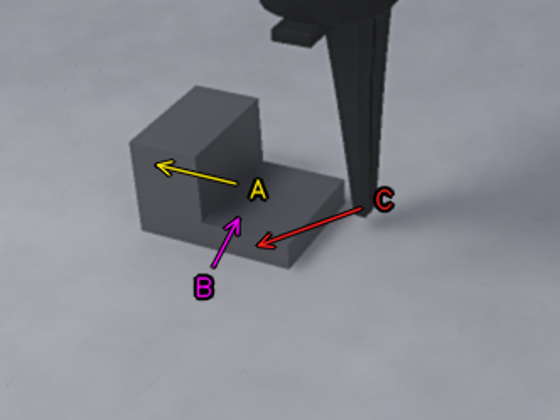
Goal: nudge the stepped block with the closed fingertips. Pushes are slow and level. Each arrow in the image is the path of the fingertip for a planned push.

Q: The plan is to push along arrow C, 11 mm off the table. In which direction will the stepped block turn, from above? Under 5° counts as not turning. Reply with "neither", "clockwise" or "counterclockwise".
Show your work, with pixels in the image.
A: The push goes from (361, 208) to (258, 245).
In the image, it goes mostly left.
The center of mass is at (219, 176). Projected to the push's height, it's at (221, 193).
The push's line passes below the center of mass.
Pushing left, below the center of mass, turns it clockwise.
Answer: clockwise
